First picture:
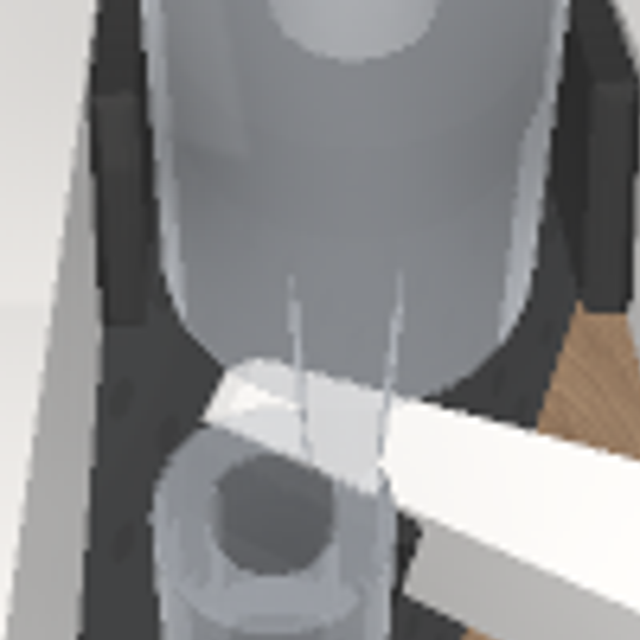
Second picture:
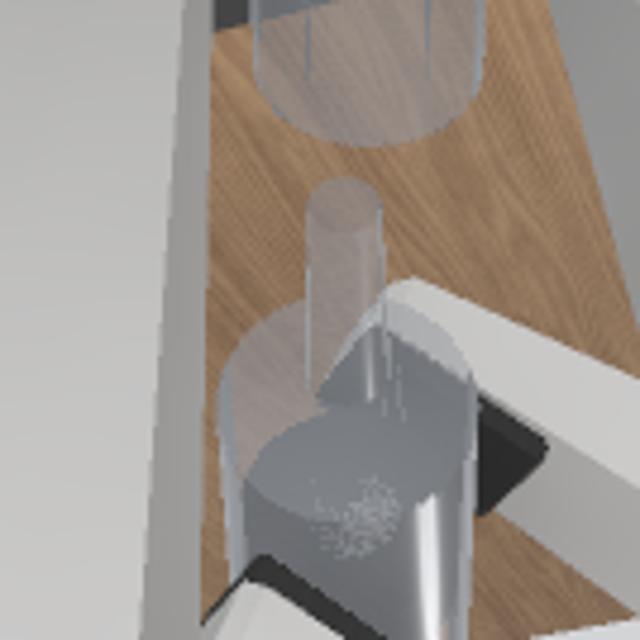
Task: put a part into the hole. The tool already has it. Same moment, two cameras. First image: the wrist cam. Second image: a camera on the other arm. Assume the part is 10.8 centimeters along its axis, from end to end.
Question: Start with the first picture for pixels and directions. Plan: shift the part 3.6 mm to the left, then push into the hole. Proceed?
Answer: Yes. It's already straight, so go ahead.
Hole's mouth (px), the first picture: (273, 513)
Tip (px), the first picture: (343, 440)
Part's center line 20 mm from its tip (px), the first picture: (348, 214)
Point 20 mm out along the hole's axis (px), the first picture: (270, 311)
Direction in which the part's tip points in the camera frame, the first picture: [0.02, 0.68, 0.73]
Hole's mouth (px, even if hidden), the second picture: (368, 67)
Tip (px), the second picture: (344, 204)
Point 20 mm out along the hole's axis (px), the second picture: (369, 302)
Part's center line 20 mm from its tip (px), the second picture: (347, 423)
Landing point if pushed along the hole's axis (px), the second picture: (343, 108)
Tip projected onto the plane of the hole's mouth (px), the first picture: (341, 510)
